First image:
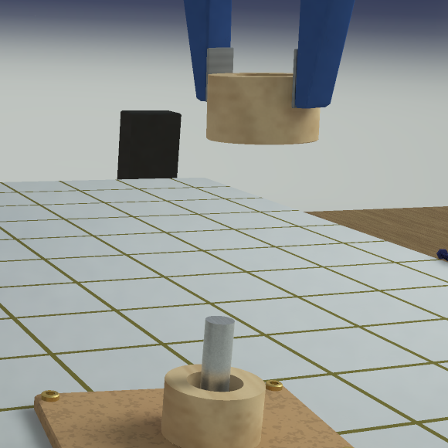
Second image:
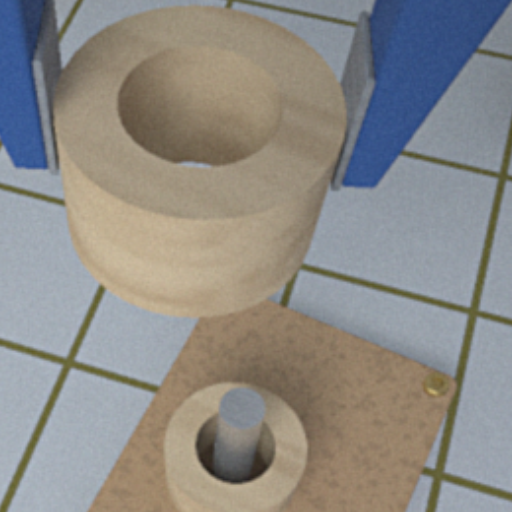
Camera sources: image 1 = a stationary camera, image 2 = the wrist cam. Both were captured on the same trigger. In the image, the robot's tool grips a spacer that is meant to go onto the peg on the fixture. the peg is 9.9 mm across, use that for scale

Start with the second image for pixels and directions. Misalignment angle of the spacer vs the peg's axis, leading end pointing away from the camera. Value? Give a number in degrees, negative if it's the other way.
-2

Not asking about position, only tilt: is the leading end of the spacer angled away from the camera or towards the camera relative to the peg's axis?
towards
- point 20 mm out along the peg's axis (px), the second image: (249, 364)
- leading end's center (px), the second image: (190, 215)

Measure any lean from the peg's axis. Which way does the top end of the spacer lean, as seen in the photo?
Right
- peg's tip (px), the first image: (220, 320)
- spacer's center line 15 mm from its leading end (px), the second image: (197, 133)

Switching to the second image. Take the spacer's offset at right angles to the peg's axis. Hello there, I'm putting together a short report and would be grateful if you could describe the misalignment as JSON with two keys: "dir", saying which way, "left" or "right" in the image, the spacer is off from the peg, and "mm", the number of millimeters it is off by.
{"dir": "left", "mm": 12}

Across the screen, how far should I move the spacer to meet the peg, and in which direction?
12 mm to the right
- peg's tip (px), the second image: (242, 408)
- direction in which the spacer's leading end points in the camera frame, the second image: [-0.02, 0.42, 0.91]
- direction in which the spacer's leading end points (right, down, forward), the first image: [0.00, 0.97, 0.24]
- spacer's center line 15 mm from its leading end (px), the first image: (263, 89)
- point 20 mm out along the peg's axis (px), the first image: (224, 262)
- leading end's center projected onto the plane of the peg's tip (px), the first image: (244, 329)
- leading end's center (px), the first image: (261, 138)
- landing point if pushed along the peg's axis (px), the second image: (187, 403)
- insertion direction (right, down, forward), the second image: [0.03, 0.40, 0.91]
